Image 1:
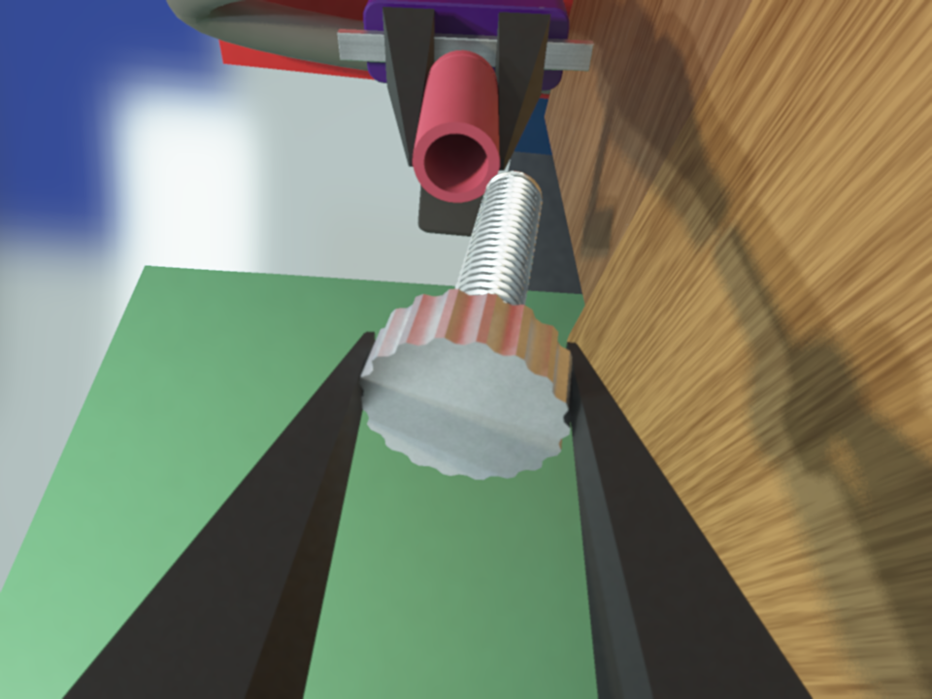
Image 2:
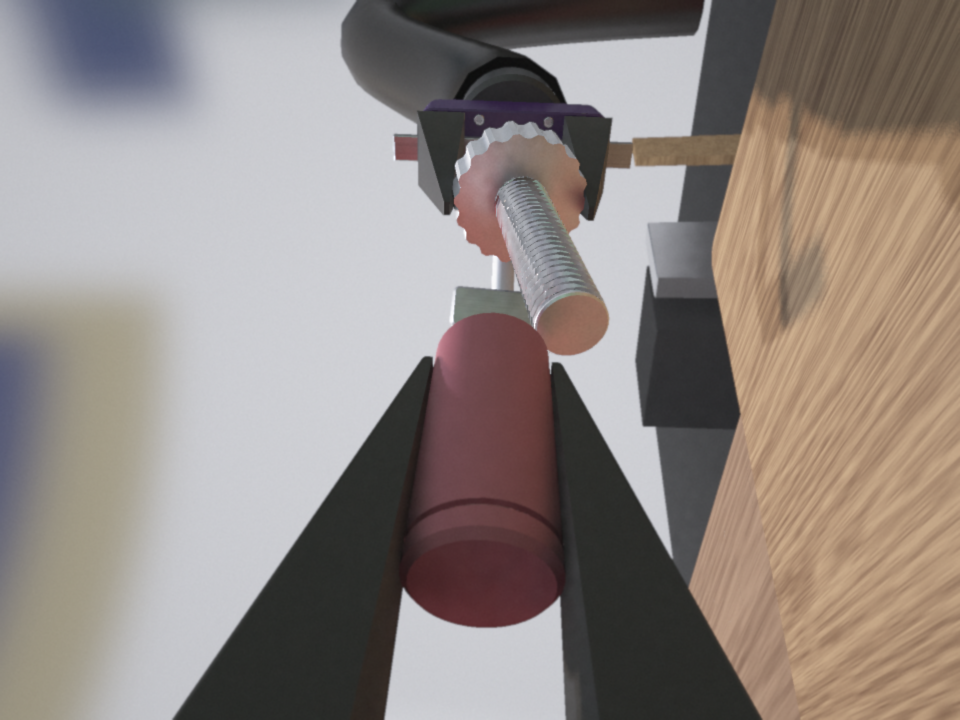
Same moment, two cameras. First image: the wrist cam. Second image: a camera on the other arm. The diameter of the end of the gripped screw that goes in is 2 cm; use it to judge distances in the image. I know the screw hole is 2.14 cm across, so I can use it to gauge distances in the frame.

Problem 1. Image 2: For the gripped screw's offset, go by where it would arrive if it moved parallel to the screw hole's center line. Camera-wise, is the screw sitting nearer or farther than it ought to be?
nearer

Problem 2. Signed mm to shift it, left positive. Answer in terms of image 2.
21 mm

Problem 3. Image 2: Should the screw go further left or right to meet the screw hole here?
left

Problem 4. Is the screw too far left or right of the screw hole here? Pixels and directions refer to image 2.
right

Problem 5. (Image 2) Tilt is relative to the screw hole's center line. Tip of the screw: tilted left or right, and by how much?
Right by 8.6°

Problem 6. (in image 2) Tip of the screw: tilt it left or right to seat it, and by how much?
Left by 8.6°

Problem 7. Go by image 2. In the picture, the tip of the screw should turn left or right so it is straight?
left
